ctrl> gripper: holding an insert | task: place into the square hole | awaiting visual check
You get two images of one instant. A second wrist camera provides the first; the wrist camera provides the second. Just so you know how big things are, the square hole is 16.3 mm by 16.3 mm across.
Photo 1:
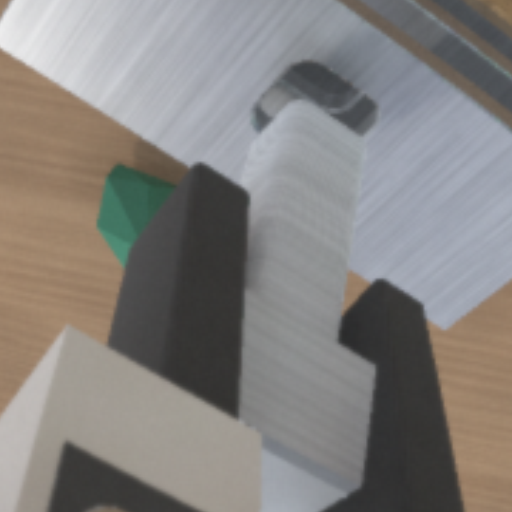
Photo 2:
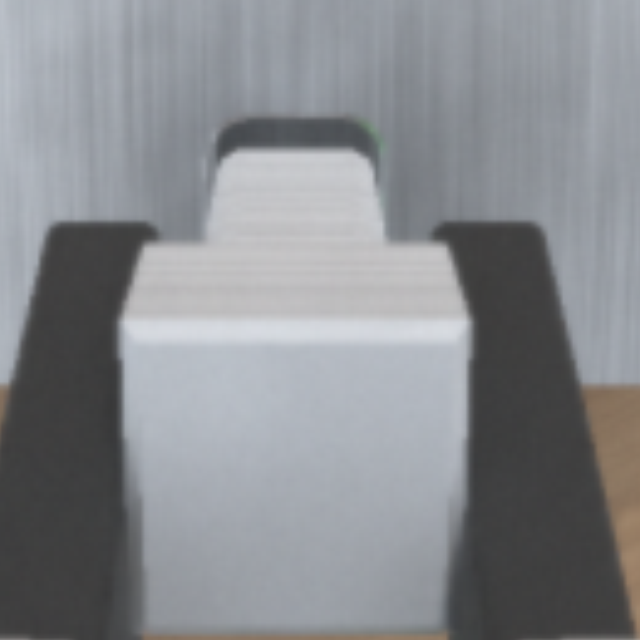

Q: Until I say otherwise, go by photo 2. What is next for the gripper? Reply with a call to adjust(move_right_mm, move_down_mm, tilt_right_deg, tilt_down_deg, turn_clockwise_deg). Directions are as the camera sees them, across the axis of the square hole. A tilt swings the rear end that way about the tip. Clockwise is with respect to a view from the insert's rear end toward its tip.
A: adjust(0.0, 0.0, 0, 0, 0)
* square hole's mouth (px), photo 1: [315, 116]
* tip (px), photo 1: [307, 148]
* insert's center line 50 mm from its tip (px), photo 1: [251, 404]
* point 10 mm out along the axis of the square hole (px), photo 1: [306, 154]
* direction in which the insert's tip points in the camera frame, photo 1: [0.15, -0.68, 0.72]
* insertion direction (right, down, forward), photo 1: [0.15, -0.68, 0.72]
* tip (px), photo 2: [295, 225]
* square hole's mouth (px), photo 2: [295, 203]
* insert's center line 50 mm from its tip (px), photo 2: [295, 415]
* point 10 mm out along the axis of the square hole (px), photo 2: [295, 229]
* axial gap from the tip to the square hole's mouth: 9 mm
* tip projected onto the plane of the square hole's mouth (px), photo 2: [295, 203]
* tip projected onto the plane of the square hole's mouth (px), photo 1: [315, 116]
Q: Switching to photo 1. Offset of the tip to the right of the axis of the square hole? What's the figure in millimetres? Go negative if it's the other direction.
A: 0
